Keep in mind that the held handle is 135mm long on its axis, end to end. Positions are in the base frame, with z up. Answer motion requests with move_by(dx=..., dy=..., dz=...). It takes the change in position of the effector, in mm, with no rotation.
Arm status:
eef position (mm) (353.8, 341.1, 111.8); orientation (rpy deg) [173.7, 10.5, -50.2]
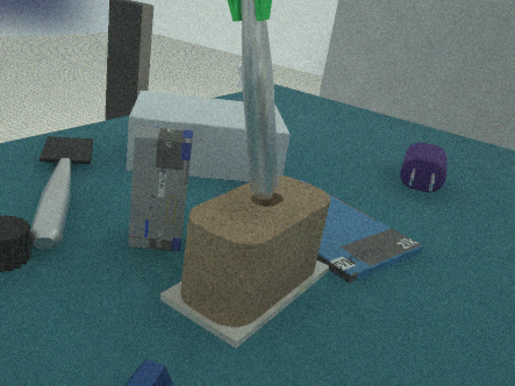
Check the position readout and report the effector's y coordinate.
341.1 mm
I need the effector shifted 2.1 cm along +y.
move_by(dx=0.0, dy=21.0, dz=0.0)
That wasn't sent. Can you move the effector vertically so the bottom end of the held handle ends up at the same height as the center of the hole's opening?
move_by(dx=0.0, dy=0.0, dz=-5.4)
